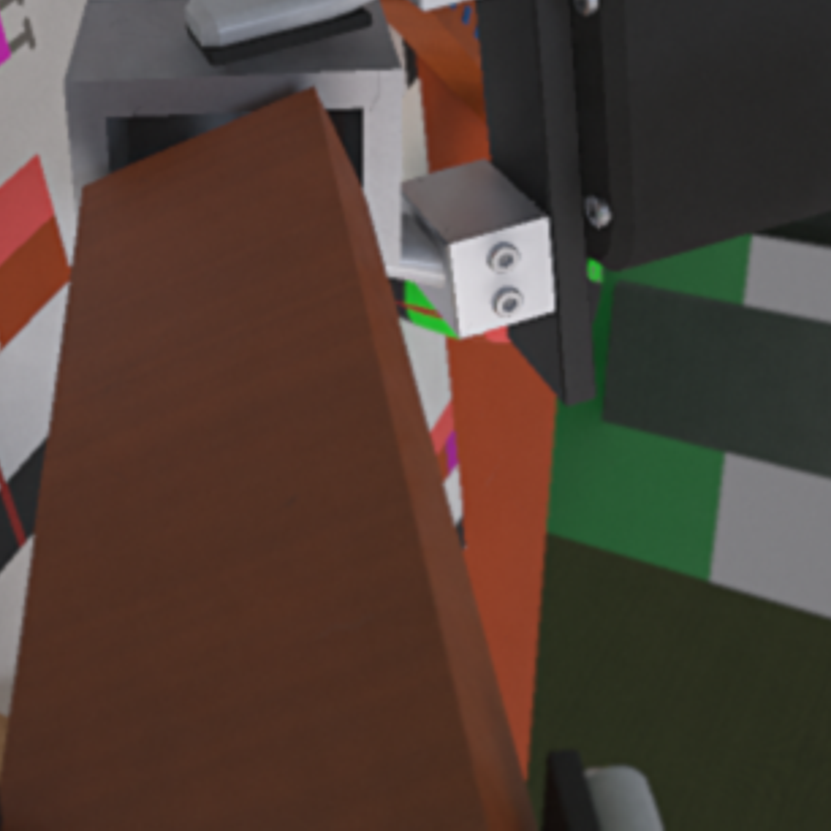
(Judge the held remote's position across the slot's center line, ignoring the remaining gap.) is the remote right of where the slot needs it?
no

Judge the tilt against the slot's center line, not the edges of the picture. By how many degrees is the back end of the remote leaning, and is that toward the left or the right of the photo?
2°, toward the right.

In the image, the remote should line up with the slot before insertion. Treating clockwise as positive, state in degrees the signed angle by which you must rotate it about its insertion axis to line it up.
+23°

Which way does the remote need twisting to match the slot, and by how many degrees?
Clockwise, 23°

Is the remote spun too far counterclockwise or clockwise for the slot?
Counterclockwise
